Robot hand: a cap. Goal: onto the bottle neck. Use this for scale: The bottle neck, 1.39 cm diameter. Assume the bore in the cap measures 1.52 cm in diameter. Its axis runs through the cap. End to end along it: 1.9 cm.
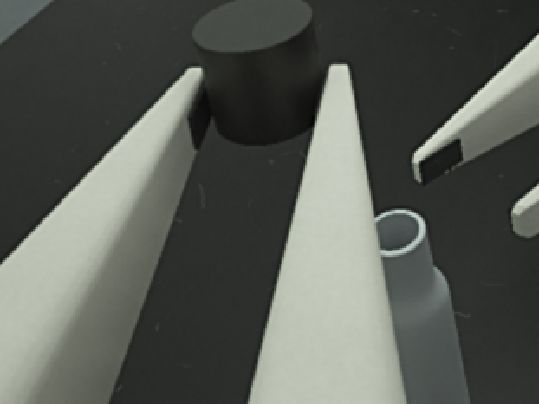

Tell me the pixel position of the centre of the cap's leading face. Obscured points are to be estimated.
[272, 112]
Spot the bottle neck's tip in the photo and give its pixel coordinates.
[394, 231]
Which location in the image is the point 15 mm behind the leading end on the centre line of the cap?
[257, 40]
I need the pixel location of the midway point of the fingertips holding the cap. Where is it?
[272, 80]
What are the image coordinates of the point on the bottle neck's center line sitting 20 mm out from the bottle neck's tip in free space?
[379, 161]
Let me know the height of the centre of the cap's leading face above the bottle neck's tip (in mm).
45.3 mm
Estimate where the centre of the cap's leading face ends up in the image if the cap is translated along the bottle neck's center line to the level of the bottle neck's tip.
[323, 288]
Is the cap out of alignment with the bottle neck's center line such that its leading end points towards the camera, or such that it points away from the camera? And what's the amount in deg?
0°
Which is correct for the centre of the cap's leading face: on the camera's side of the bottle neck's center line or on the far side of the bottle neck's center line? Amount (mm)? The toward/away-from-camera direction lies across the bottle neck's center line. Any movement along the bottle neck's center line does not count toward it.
Camera's side, 9.6 mm
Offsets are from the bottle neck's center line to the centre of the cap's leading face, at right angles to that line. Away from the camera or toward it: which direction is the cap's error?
Toward the camera.
